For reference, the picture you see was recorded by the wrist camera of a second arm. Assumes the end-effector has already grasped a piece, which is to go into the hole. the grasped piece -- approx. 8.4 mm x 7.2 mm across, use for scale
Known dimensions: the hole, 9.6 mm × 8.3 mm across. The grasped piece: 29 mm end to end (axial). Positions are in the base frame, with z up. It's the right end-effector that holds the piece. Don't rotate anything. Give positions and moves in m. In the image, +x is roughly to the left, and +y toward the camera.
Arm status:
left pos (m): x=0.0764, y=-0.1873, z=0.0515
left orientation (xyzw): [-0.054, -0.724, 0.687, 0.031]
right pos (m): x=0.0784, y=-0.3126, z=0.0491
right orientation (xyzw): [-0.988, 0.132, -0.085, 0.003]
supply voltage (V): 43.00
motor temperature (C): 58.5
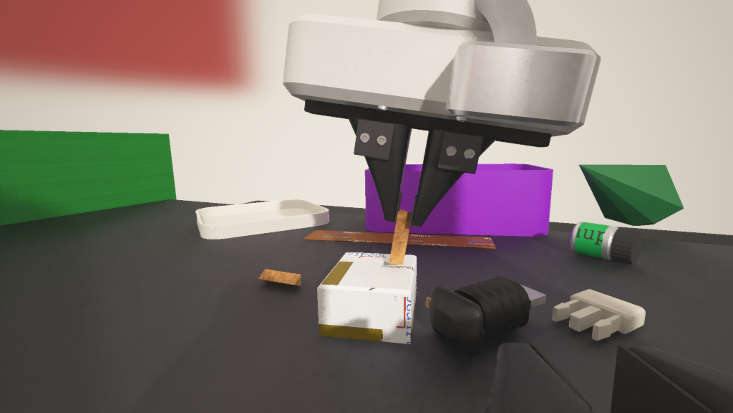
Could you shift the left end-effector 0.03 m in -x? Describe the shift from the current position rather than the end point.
x=-0.0300, y=0.0000, z=0.0000
